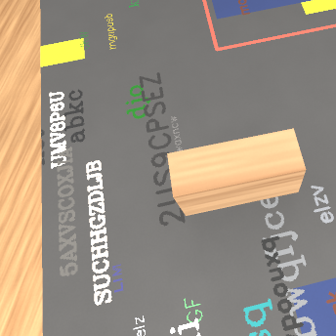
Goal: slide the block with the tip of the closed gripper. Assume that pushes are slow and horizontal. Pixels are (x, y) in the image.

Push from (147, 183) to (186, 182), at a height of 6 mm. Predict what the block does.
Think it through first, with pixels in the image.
In the image, it goes mostly right.
The center of mass is at (237, 174). Projected to the push's height, it's at (238, 181).
The push's line passes through the center of mass.
Pushing right, through the center of mass, slides it with almost no turn.
Answer: It slides along with almost no turn.
